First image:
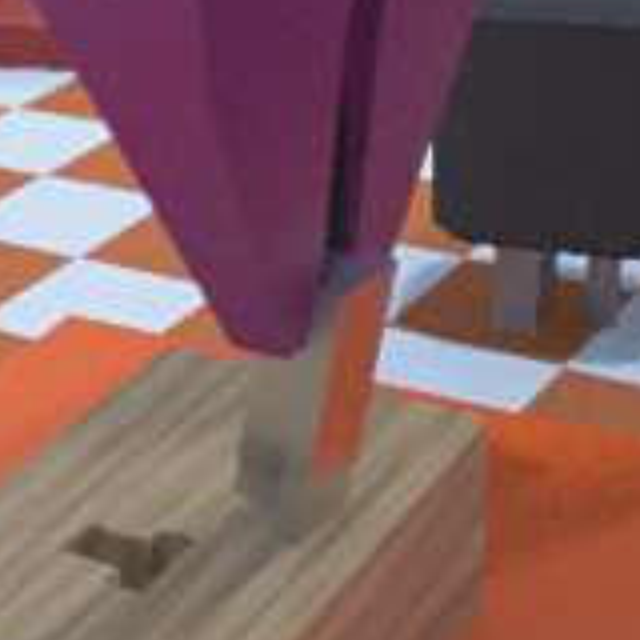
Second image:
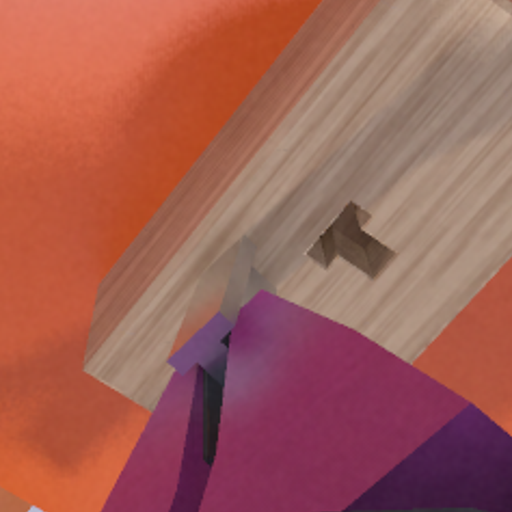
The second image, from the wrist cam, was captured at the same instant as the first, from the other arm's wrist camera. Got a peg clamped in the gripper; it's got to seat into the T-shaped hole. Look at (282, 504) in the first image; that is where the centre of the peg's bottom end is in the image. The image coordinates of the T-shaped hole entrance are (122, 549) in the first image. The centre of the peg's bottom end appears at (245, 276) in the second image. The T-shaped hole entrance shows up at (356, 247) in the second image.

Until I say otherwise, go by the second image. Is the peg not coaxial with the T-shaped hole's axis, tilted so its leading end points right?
yes
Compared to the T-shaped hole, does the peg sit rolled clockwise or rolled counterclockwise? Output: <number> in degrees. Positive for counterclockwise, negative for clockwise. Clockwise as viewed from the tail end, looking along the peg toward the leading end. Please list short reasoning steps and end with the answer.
Across its leading end, its midline runs from (222, 255) to (267, 298)
Matched to the T-shaped hole, that would run from (219, 257) to (270, 296)
So it's rolled about 6° clockwise
Answer: -6
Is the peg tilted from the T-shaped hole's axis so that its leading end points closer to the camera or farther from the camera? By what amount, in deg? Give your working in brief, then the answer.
Leading end at (245, 276)
20 mm back along its center line: (228, 336)
If it were straight, that would be at (251, 359)
The difference has a component of 24.8 px closer to the camera
At about 7.23 px/mm, that's 24.8 / 7.23 = 3.4 mm
Its tail end leans asin(3.4 / 20) = 10° that way, so its leading end points farther from the camera
Answer: farther, 10 degrees
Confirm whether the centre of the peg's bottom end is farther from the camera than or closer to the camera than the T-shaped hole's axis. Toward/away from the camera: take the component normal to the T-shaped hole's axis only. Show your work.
The second image: leading end at (245, 276), T-shaped hole at (356, 247)
The first image: leading end at (282, 504), T-shaped hole at (122, 549)
Let g be the gap along the axis, d the offset away from the second image's camera, and s the offset to the right in the second image
s ≈ -15.9 mm
In the second image it looks -0.2 mm out along the axis: 0.48 g + 0.87 d + 0.1 s = -0.2
In the first image it looks 3.3 mm out along the axis: 0.84 g + 0.53 d - 0.12 s = 3.3
Solving: g = 1.0 mm, d = 1.0 mm
Answer: farther
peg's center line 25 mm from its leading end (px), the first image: (324, 281)
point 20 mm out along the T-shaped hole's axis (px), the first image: (109, 357)
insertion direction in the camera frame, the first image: [0.10, 0.89, 0.45]
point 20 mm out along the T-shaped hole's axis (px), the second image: (380, 326)
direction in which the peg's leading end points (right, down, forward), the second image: [0.15, -0.18, 0.97]
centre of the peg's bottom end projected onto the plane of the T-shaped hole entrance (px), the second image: (244, 272)
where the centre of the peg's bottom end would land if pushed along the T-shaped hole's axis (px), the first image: (282, 514)
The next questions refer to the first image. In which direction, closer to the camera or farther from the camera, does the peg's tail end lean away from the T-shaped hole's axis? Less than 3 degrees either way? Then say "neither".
closer
